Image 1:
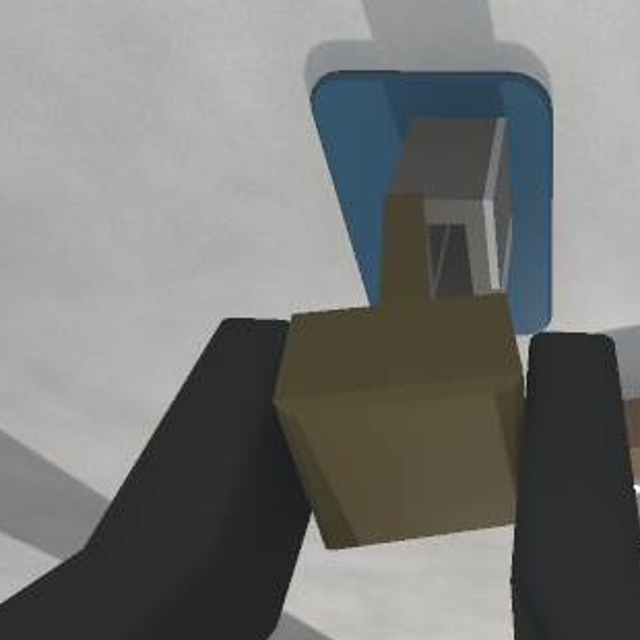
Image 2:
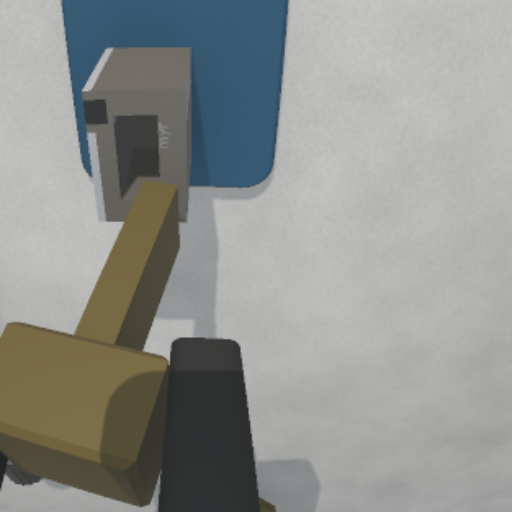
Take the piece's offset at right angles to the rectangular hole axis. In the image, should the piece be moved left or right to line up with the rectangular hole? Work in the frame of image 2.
Left

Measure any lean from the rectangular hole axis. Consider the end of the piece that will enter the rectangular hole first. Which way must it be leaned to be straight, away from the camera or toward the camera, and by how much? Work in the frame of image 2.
Away from the camera, 13°

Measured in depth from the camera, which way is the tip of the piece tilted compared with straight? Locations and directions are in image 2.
Toward the camera

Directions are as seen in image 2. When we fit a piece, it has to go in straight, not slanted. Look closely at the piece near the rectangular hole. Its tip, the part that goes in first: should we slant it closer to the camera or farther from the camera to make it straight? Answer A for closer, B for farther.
B

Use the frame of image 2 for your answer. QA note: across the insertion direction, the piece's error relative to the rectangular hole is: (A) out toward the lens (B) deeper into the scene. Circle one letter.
B

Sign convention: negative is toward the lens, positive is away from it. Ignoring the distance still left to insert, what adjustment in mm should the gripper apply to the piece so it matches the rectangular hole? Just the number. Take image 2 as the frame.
-7.3

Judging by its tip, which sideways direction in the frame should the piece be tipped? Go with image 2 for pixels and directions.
Left

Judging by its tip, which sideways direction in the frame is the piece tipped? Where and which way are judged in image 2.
Right
